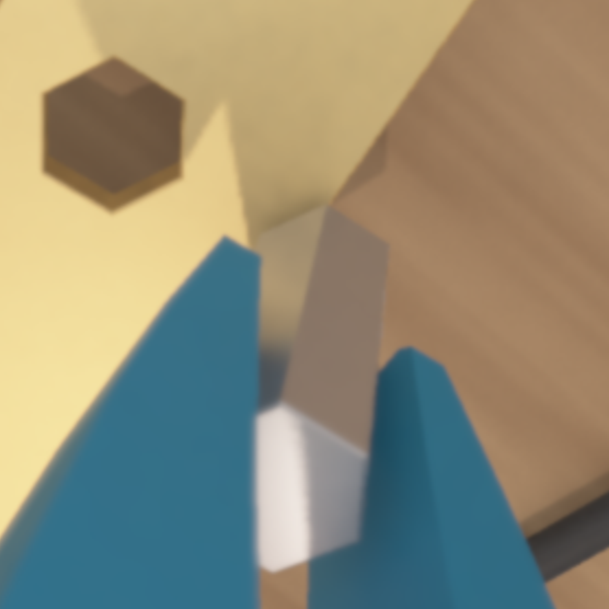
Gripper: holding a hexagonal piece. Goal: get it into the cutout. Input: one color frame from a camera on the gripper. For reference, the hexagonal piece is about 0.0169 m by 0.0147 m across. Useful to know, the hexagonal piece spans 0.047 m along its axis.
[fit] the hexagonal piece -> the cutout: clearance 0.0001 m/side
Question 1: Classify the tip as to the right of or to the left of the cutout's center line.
right
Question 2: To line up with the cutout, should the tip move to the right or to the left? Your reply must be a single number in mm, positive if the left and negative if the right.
+21.3
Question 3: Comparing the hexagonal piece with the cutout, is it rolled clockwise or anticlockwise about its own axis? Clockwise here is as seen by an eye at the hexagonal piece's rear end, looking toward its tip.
anticlockwise
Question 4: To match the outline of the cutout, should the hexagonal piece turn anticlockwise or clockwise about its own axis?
clockwise
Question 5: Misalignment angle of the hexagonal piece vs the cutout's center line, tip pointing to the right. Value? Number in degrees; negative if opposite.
+11
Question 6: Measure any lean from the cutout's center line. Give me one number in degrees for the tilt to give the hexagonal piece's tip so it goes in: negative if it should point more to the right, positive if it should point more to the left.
+11°
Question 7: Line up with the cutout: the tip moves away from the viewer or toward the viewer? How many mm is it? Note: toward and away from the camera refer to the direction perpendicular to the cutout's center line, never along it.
toward, 18.1 mm
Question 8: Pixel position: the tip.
(323, 272)
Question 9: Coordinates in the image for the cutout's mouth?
(113, 137)
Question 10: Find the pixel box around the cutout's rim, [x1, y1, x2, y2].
[43, 62, 183, 208]
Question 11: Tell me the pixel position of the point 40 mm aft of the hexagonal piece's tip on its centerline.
(285, 448)
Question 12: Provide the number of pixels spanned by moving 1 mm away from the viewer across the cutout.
9.0
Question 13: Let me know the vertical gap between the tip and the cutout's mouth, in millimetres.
1.6 mm
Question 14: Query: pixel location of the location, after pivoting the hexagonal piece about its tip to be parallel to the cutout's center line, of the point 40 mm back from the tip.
(373, 444)
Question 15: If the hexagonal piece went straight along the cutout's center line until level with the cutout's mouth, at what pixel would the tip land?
(321, 267)
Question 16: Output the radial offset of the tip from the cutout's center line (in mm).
27.9 mm
